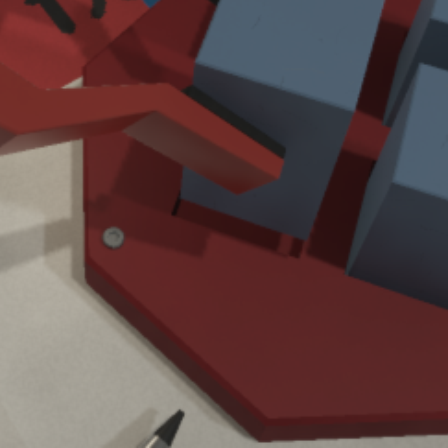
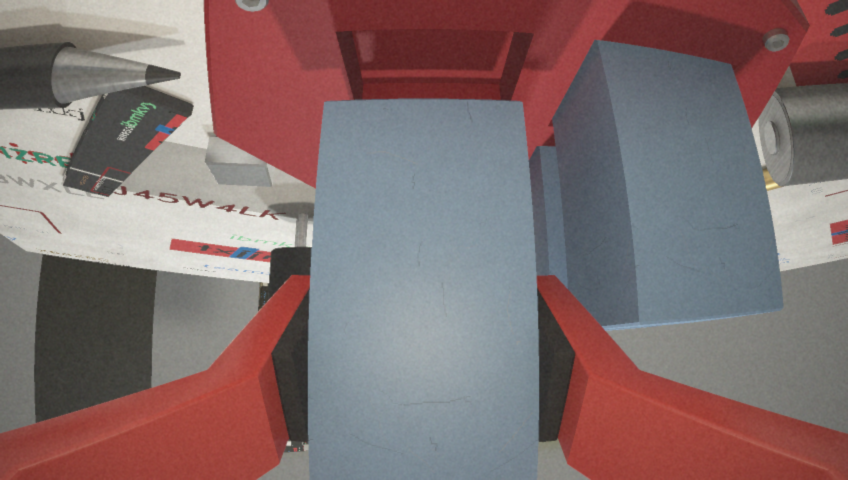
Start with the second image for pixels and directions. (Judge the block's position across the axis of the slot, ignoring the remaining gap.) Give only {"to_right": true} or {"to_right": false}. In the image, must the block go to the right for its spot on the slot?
{"to_right": true}

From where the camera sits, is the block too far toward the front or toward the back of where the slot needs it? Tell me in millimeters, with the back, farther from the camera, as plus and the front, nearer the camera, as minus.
+1.0 mm

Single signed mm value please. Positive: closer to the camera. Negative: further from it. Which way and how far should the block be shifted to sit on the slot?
1.0
